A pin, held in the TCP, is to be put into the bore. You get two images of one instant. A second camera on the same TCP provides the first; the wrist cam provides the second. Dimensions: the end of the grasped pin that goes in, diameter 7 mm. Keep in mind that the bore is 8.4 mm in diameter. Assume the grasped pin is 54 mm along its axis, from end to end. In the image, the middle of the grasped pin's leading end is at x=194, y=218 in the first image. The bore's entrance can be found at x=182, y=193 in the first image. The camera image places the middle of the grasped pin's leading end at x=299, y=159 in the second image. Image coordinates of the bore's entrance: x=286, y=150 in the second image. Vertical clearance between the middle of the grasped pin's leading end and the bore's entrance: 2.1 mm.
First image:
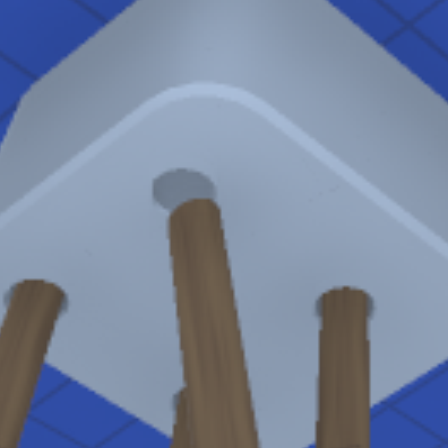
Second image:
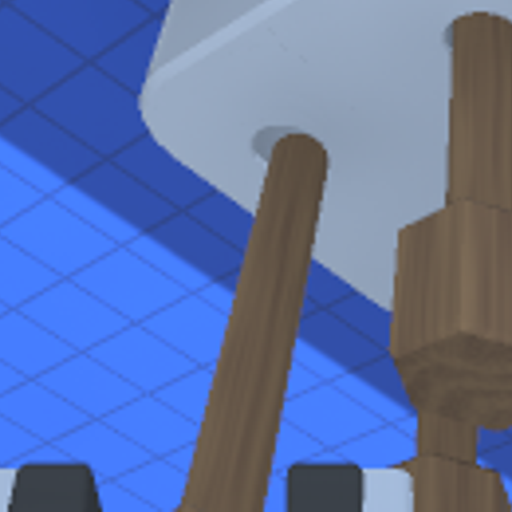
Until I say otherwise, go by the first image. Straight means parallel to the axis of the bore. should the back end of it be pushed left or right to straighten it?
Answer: left
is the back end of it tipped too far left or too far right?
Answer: right
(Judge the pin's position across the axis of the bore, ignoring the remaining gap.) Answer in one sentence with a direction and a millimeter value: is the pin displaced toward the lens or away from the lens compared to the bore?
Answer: It is displaced 1.7 mm away from the lens.
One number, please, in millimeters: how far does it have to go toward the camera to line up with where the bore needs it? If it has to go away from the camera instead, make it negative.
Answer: +1.7 mm
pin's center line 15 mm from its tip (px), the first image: x=208, y=325
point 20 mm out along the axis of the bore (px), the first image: x=152, y=344
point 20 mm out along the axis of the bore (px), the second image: x=252, y=335
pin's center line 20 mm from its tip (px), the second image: x=266, y=311
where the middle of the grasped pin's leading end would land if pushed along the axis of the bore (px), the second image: x=302, y=142
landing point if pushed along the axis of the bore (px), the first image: x=196, y=204
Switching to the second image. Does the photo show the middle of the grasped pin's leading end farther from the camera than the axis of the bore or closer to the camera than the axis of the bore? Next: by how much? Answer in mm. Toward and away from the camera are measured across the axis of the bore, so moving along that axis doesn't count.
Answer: 2.0 mm closer
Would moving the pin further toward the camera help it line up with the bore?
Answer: No
